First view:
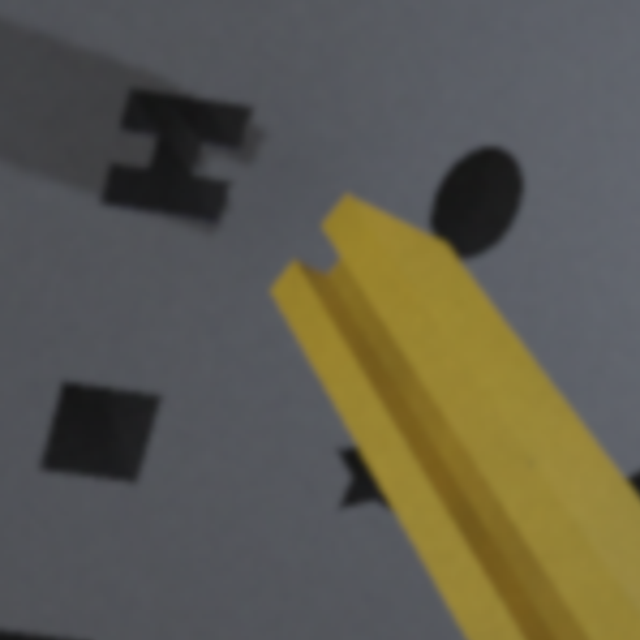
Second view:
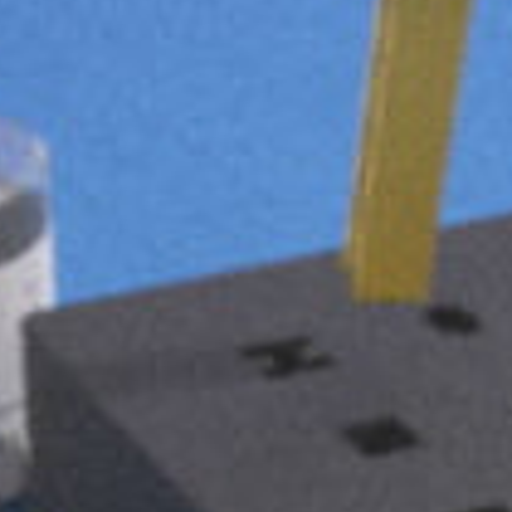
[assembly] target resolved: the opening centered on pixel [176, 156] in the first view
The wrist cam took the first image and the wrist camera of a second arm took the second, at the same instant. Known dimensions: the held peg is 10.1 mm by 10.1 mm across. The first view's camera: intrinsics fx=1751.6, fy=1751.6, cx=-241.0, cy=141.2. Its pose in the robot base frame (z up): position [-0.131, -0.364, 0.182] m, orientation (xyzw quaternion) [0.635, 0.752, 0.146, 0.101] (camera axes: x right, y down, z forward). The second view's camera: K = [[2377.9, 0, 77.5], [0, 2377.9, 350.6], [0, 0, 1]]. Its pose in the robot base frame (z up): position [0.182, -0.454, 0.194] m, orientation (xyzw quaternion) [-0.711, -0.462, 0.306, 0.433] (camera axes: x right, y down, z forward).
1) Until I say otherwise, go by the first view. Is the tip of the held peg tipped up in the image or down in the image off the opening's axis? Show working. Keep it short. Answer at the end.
Tip at (355, 263)
30 mm back along its center line: (518, 510)
If it were straight, that would be at (520, 456)
The difference has a component of 57.1 px down in the image
At about 13.63 px/mm, that's 57.1 / 13.63 = 4.2 mm
Its rear end leans asin(4.2 / 30) = 8° that way, so its tip points up in the image
So: up
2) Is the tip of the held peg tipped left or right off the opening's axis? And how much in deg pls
left, 1°
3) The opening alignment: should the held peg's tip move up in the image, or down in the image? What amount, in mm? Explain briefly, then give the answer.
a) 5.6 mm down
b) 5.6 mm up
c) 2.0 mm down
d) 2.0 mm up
Tip at (355, 263), opening at (176, 156)
Gap along the axis ≈ 9.8 mm
Pushed straight in, it lands at (315, 216)
Its miss has a component of 62.0 px down in the image
Scale that way ≈ 11.0 px/mm
Offset = 62.0 / 11.0 = 5.6 mm
So: b
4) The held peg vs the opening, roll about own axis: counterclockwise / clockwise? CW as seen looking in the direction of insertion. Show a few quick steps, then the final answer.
Across its tip, its midline runs from (320, 306) to (391, 219)
Matched to the opening, that would run from (336, 311) to (375, 214)
So it's rolled about 18° clockwise
So: clockwise
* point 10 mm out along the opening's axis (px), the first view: (208, 201)
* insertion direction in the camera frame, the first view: [-0.03, -0.35, 0.94]
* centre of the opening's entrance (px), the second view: (287, 356)
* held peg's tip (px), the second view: (383, 284)
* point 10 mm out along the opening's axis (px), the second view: (287, 292)
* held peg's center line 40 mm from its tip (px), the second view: (422, 21)
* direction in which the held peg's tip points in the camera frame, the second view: [-0.06, 0.85, 0.53]
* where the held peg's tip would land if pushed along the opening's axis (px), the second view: (381, 347)
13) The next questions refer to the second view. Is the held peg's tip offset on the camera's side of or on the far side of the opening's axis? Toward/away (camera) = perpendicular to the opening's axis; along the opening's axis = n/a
far side
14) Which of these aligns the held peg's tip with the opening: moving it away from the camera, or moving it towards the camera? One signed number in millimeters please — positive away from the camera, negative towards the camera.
-3.4
